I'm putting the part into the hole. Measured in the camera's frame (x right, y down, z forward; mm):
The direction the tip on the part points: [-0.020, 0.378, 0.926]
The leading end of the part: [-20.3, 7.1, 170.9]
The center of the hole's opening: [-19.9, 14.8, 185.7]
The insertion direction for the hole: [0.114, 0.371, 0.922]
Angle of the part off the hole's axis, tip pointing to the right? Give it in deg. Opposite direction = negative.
-8

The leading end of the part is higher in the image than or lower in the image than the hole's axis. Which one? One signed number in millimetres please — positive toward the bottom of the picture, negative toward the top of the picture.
-1.6

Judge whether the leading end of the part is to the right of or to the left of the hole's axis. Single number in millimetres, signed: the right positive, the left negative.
1.5

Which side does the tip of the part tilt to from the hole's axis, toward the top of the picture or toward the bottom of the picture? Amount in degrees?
0°
